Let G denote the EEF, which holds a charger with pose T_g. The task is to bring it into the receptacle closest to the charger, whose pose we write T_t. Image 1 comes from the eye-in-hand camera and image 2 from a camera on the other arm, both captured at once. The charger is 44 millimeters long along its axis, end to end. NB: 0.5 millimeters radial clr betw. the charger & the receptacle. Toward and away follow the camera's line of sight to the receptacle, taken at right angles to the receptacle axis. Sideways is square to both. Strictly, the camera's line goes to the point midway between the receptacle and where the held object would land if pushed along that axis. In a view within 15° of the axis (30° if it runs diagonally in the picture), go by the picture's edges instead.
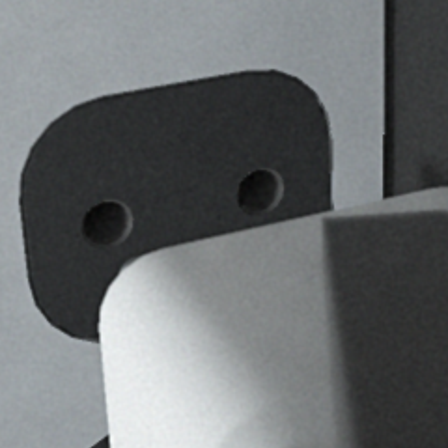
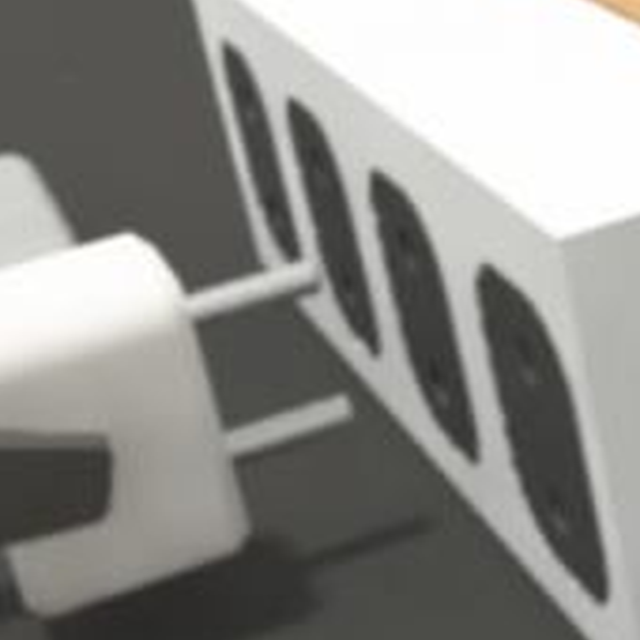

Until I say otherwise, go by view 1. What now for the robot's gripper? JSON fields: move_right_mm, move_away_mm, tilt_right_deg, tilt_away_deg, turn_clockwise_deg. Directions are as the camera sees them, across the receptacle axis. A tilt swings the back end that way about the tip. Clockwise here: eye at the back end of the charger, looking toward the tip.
{"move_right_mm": 0.3, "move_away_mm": -0.1, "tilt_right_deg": 0, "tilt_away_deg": 0, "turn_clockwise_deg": 0}
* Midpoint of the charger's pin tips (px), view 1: [222, 253]
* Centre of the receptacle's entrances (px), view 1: [185, 207]
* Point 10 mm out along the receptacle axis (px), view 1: [218, 244]
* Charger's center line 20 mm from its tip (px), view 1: [308, 349]
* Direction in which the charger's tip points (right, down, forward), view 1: [-0.33, -0.28, 0.90]
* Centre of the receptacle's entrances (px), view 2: [423, 318]
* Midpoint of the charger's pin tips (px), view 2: [335, 343]
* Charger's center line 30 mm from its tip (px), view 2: [98, 420]
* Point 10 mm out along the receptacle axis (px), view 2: [348, 341]
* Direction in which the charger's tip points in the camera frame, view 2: [0.88, -0.30, 0.38]
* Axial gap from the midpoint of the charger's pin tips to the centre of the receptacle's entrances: 11.7 mm
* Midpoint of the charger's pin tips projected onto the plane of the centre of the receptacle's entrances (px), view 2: [422, 315]
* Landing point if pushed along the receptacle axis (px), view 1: [183, 209]
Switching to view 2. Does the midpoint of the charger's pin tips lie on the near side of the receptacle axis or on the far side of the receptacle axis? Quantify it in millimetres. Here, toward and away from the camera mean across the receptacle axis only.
Far side, 0.1 mm
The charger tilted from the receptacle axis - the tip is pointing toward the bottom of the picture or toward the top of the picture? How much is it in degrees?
0°
